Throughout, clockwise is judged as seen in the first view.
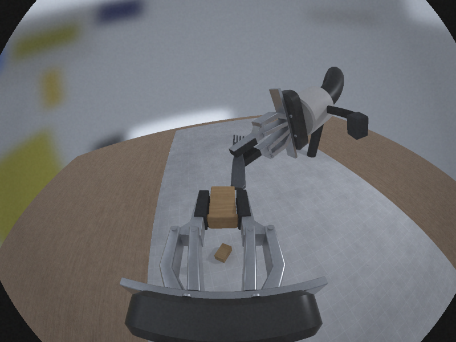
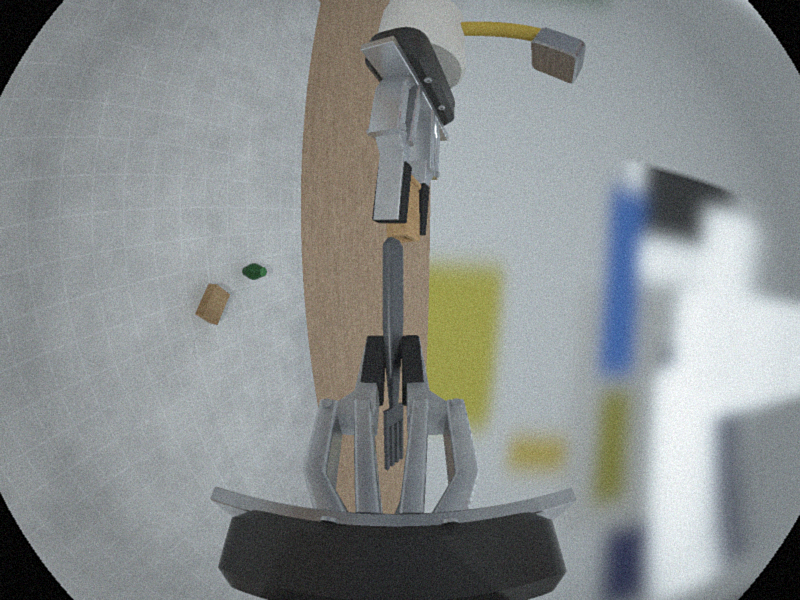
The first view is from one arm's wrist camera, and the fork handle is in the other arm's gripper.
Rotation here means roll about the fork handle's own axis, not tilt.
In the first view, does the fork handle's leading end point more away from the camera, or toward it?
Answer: toward
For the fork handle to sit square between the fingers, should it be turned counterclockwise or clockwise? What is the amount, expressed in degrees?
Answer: counterclockwise, 30°
